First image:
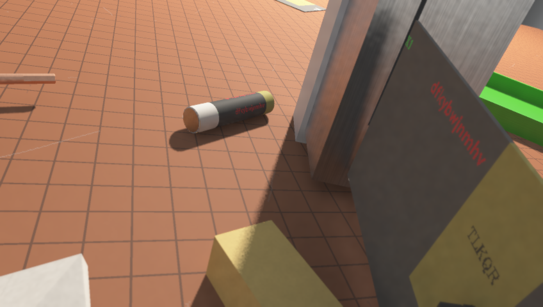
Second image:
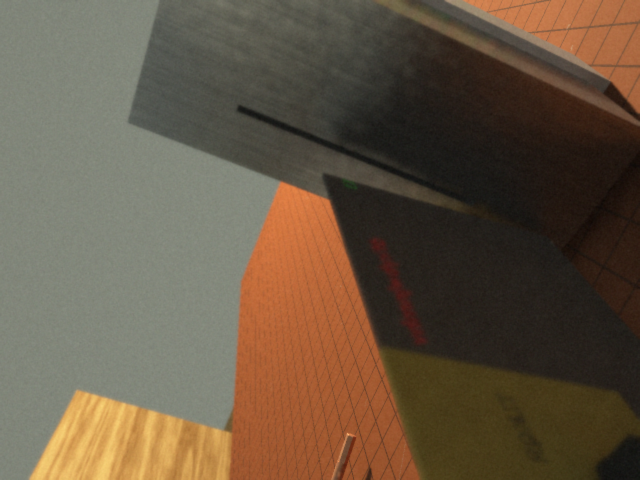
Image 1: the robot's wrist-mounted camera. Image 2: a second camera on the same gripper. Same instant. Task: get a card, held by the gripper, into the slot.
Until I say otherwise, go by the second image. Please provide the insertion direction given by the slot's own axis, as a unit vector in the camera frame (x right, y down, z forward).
[0.00, -0.54, 0.84]
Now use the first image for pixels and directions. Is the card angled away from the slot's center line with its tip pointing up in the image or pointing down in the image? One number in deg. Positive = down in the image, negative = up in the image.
-8
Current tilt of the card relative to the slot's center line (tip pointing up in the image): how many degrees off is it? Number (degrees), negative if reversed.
8
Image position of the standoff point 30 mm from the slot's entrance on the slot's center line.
(444,82)
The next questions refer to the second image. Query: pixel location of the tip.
(441,208)
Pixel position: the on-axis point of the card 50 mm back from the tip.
(556,382)
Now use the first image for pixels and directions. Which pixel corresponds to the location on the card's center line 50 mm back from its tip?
(433,247)
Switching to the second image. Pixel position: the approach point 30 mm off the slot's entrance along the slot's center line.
(372,233)
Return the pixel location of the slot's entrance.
(361,158)
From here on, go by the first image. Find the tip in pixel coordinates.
(377,108)
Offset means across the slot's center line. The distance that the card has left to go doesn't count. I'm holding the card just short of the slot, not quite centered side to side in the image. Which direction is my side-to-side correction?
Rightward.
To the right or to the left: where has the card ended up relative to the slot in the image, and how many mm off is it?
To the left, 6.5 mm
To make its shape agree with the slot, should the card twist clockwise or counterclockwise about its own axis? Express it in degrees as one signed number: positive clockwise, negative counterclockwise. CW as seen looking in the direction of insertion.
3
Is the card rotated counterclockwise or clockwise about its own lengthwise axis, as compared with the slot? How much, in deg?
counterclockwise, 3°
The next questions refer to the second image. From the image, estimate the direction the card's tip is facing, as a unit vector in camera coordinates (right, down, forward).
[-0.14, -0.53, 0.84]
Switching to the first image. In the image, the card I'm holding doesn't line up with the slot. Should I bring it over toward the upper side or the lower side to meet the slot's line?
upper
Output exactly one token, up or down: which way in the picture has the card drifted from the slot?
down
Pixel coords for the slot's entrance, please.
(405,42)
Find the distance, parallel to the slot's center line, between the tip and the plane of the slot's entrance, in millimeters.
4.9 mm
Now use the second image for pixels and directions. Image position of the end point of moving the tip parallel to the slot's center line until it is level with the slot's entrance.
(437,197)
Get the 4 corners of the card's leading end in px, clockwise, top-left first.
(329,174), (541,234), (539,238), (328,178)
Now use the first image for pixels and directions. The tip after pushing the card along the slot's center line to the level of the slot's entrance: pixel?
(374,101)
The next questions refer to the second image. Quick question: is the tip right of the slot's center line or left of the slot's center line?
right
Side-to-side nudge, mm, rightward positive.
-13.3 mm
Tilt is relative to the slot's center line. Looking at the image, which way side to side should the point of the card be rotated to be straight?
Right
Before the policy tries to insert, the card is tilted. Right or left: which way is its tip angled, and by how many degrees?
Left, 8 degrees
